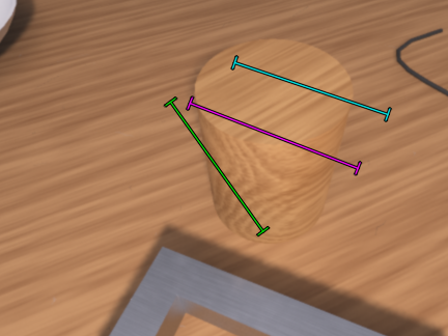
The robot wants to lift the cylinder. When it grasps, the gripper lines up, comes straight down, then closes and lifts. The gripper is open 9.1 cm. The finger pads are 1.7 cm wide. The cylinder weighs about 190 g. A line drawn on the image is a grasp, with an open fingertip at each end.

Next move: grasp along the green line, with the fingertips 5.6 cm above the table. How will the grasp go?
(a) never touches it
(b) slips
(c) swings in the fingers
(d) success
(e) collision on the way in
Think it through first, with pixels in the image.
Open fingertips: (170, 101) and (262, 231)
Way in: clear.
The fingers overlap it by 2.8 cm from their tips.
They meet a corner or a slope.
That's too steep for friction to hold.
Answer: b
